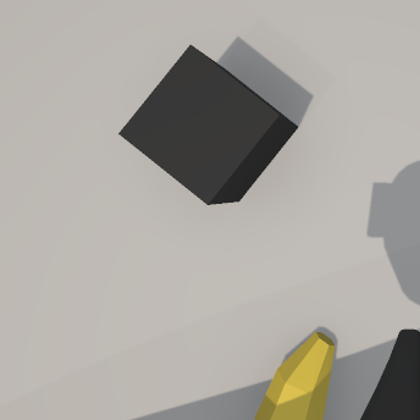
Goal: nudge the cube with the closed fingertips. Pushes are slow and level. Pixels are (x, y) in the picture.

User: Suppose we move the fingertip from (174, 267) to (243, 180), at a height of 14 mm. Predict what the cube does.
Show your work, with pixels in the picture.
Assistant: In the picture, it goes mostly up.
The center of mass is at (217, 130). Projected to the push's height, it's at (223, 132).
The push's line passes right of the center of mass.
Pushing up, right of the center of mass, turns it counterclockwise.
Answer: It slides, and turns counterclockwise by about 20° (seen from above).
